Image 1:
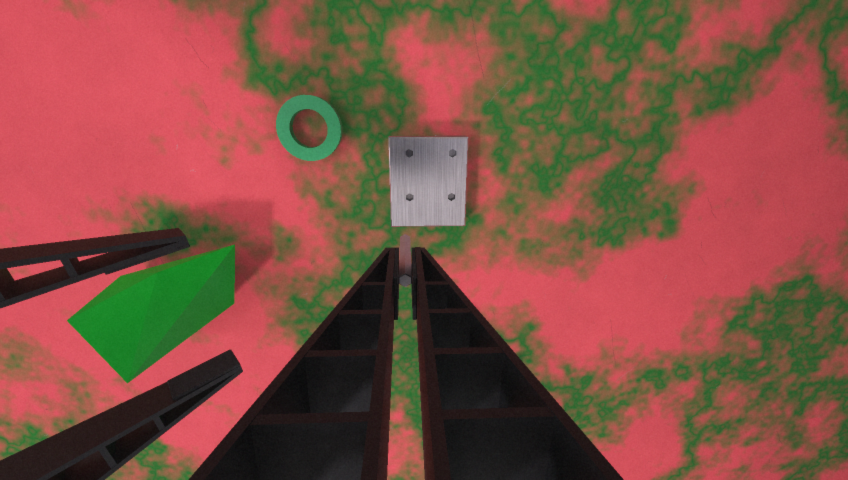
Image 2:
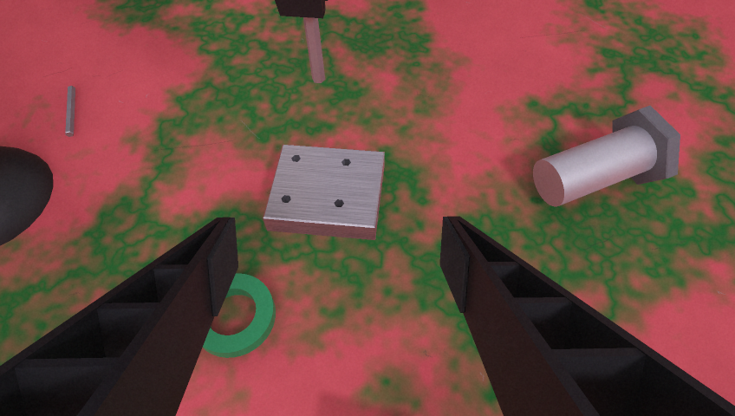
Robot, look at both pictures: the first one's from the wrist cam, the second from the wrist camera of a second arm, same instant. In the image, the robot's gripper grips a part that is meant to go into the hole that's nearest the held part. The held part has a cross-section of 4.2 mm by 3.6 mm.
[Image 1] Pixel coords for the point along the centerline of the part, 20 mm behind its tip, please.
(405, 259)
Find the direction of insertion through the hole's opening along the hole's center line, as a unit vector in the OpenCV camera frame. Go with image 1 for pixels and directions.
[-0.05, -0.33, 0.94]
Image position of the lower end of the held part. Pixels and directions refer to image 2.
(318, 79)
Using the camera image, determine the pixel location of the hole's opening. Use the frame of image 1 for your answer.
(409, 197)
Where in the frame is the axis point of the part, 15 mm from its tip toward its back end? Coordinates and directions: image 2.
(313, 40)
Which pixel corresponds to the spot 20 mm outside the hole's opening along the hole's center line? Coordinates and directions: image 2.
(335, 175)
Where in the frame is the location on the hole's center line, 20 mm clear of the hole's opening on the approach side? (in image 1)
(410, 206)
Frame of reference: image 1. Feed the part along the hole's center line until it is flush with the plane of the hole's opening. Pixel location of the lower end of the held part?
(404, 195)
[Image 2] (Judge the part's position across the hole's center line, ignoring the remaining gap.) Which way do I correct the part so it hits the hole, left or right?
right
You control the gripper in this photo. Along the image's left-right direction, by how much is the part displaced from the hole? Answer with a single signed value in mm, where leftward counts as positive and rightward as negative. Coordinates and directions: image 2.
+2 mm
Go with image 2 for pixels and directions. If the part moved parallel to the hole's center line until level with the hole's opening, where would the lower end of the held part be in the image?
(336, 208)
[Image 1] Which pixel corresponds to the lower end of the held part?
(405, 239)
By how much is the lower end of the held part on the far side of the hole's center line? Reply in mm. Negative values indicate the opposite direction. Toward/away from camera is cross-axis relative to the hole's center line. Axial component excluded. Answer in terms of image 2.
-2
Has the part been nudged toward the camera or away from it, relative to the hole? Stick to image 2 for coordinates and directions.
Toward it
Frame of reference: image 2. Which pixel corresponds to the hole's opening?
(339, 203)
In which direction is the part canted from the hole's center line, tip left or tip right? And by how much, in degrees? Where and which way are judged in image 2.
0.0°
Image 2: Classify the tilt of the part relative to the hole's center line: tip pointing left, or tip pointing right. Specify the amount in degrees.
0.0°
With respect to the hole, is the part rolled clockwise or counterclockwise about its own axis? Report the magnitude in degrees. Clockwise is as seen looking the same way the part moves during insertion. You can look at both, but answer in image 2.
Can't tell exactly from this view: somewhere between 11.0° clockwise and 19.0° counterclockwise. I'd look again from closer, or from another side.
